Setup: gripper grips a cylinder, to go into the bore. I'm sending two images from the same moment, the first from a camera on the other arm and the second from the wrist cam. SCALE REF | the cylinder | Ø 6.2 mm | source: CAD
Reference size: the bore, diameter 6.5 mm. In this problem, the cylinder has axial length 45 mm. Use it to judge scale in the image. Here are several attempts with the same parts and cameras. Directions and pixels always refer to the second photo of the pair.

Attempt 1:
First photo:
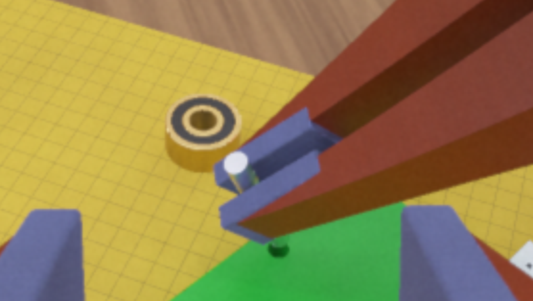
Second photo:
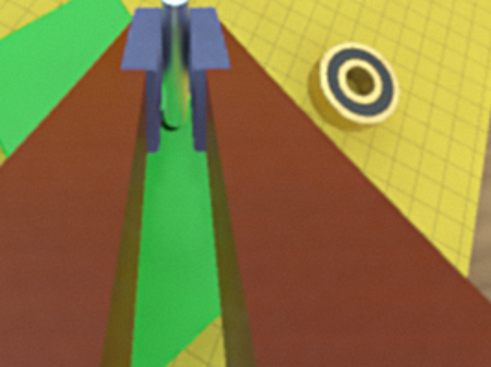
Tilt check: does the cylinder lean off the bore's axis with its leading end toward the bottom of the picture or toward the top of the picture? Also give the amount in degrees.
20° down
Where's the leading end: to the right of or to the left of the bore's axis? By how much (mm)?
1.1 mm right
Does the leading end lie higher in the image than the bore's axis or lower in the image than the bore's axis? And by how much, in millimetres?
0.2 mm lower

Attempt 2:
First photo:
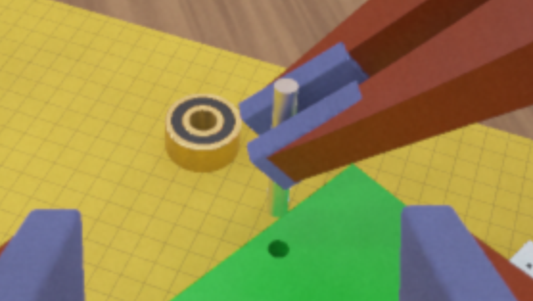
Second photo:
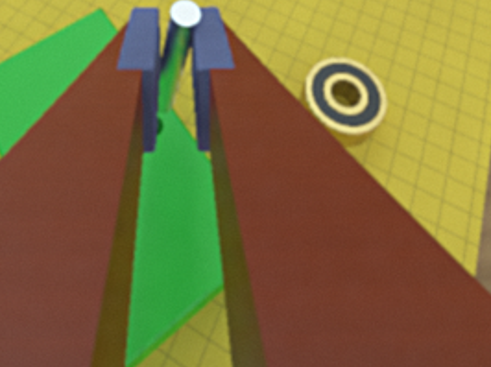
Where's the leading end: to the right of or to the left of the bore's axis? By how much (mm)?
3.4 mm right
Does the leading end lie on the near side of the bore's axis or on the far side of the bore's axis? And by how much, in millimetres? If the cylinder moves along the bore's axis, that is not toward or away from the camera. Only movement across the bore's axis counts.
0.5 mm to the far side
